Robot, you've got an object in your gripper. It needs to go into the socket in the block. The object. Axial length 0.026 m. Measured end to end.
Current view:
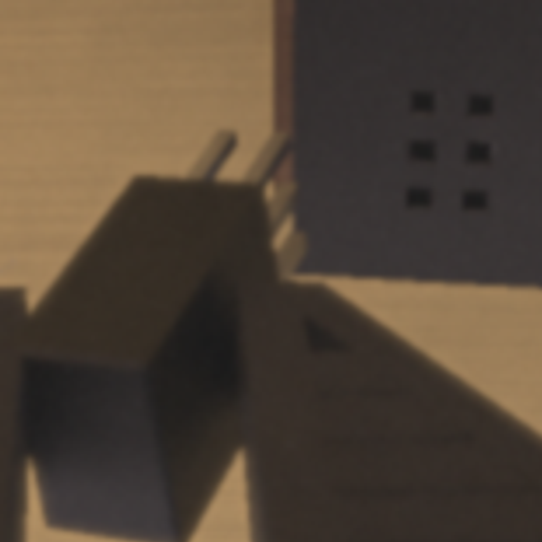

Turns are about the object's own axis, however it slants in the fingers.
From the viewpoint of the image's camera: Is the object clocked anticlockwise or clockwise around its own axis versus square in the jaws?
Anticlockwise
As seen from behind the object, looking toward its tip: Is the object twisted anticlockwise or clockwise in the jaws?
Anticlockwise
